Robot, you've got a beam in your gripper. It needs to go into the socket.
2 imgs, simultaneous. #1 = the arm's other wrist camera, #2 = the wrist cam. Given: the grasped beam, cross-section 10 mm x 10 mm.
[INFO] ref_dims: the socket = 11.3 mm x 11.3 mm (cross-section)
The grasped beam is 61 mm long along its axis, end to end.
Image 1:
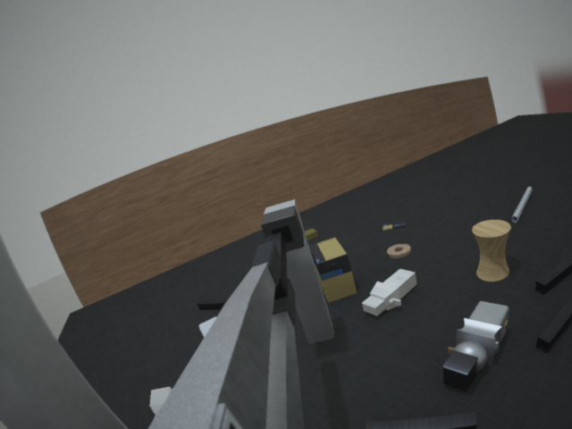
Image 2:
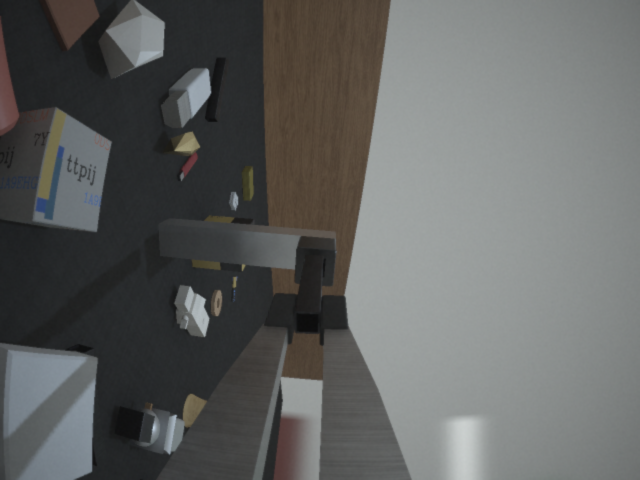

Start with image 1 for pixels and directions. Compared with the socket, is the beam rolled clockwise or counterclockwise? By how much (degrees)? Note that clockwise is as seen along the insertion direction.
3 degrees counterclockwise
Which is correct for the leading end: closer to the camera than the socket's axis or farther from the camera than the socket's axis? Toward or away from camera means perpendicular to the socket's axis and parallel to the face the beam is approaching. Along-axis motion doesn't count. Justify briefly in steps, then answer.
Image 1: leading end at (276, 241), socket at (282, 235)
Image 2: leading end at (313, 263), socket at (314, 267)
Let g be the gap along the axis, d the offset away from image 1's camera, and s the offset to the right in image 1
s ≈ -3.5 mm
In image 1 it looks 4.0 mm out along the axis: 0.34 g + 0.94 d + 0.02 s = 4.0
In image 2 it looks -1.9 mm out along the axis: 0.35 g - 0.36 d + 0.86 s = -1.9
Solving: g = 5.6 mm, d = 2.3 mm
So: Farther
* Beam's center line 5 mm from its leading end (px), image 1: (276, 244)
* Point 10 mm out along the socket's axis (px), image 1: (282, 241)
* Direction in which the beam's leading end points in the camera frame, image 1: [-0.01, -0.26, 0.97]
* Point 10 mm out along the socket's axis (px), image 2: (314, 273)
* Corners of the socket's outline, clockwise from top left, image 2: (305, 256), (325, 258), (324, 277), (304, 275)
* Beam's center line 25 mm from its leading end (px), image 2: (311, 283)
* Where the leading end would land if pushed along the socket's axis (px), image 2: (314, 260)
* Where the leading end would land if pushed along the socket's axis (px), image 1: (276, 238)
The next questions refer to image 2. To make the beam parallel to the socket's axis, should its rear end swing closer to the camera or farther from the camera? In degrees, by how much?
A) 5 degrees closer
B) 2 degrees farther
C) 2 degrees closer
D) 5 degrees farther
C
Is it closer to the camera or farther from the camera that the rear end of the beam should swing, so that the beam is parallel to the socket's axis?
Closer
